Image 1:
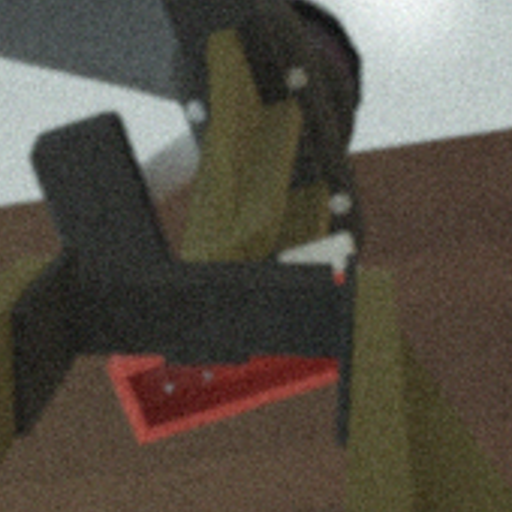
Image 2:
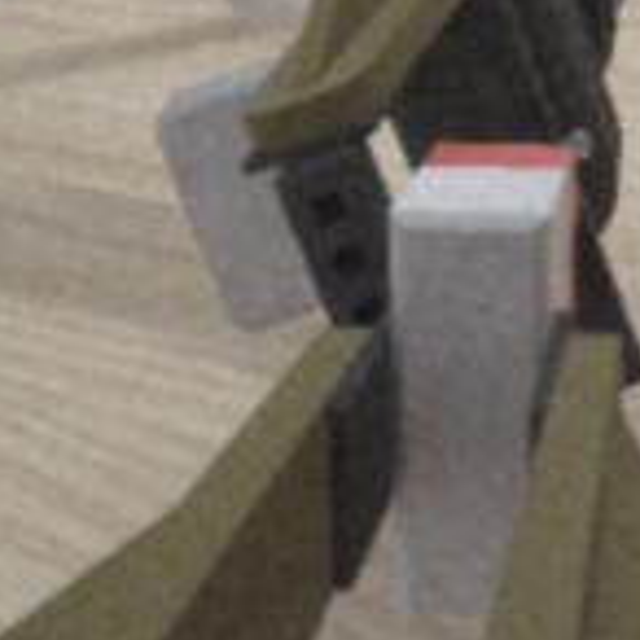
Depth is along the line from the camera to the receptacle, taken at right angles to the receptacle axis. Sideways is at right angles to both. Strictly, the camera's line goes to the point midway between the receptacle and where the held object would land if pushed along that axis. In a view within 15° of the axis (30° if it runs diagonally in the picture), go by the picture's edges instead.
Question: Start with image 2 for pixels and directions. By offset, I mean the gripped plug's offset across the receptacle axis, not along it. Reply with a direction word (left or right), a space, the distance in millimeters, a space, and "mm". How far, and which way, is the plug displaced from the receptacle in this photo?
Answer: left 13.0 mm
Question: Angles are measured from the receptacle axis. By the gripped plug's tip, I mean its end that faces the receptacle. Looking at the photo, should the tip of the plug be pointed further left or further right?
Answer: It should be pointed further left.
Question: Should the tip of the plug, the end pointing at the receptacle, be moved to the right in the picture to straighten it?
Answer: No
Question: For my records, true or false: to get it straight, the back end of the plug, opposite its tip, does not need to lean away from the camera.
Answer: True
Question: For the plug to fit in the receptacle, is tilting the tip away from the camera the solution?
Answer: Yes
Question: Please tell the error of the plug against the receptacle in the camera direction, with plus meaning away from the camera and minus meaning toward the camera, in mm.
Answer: +7.0 mm
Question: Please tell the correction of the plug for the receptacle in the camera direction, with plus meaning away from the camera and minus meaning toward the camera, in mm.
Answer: -7.0 mm
